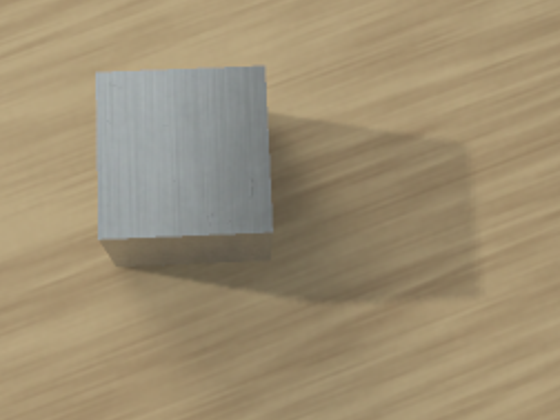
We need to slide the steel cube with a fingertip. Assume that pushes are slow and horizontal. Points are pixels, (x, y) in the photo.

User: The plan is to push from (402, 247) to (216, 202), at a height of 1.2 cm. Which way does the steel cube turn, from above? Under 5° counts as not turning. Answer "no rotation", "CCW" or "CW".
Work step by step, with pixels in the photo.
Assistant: In the photo, it goes mostly left.
The center of mass is at (187, 170). Projected to the push's height, it's at (188, 175).
The push's line passes below the center of mass.
Pushing left, below the center of mass, turns it clockwise.
Answer: CW
